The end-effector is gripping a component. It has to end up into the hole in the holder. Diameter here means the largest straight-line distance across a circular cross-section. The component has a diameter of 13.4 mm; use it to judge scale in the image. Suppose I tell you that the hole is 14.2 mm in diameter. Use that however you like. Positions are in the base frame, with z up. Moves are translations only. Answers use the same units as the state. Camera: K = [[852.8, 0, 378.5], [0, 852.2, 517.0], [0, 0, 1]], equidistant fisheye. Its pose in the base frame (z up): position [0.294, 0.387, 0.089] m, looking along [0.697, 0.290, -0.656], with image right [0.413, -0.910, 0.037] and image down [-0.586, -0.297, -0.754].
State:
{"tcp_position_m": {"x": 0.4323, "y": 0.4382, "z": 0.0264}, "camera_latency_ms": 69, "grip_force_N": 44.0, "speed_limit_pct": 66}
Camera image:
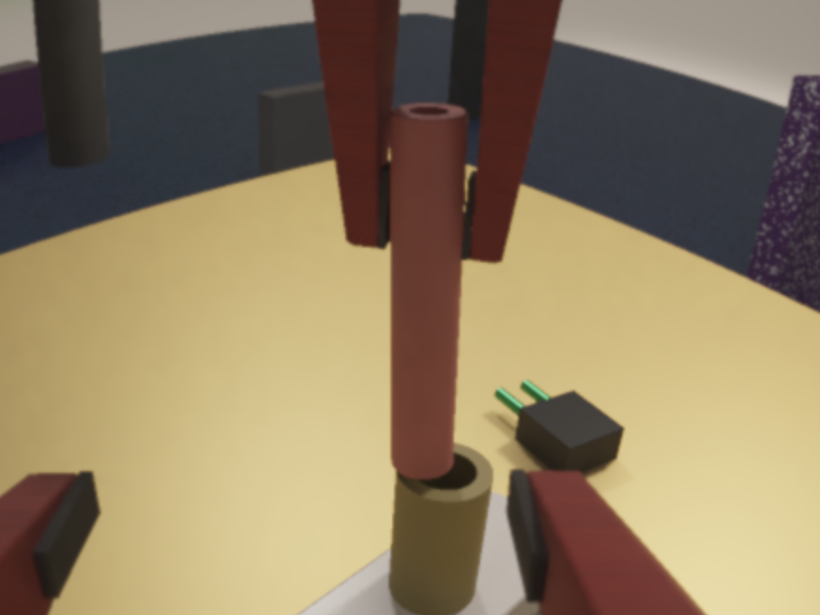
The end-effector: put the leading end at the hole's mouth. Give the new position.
{"x": 0.4336, "y": 0.4332, "z": 0.0246}

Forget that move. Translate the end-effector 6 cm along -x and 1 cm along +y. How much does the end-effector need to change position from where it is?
{"x": -0.0600, "y": 0.0100, "z": 0.0000}

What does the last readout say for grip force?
44.0 N
